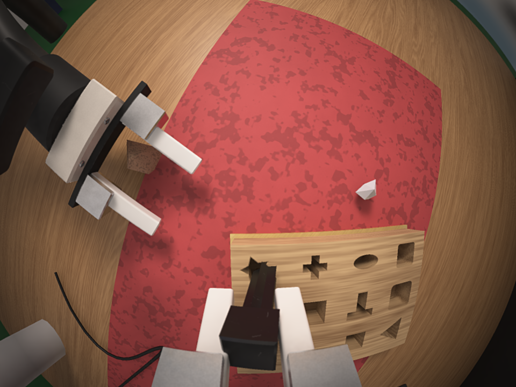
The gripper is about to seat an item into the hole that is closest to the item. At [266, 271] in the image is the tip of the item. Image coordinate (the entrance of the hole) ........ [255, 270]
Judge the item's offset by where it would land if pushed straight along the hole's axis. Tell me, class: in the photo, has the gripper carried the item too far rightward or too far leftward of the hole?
It has carried it too far rightward.
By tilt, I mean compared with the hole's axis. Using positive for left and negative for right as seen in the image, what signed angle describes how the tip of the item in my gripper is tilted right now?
-11°
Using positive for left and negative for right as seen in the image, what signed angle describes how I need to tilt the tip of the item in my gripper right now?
11°
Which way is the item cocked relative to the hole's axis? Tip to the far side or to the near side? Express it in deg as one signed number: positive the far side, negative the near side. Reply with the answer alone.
-13
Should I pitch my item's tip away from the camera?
Yes.
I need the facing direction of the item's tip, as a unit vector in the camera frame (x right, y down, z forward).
[0.13, -0.18, 0.97]
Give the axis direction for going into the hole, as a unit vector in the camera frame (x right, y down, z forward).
[-0.02, 0.06, 1.00]
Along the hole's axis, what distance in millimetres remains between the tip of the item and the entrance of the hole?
4.8 mm
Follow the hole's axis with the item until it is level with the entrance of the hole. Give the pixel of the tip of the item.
[265, 269]
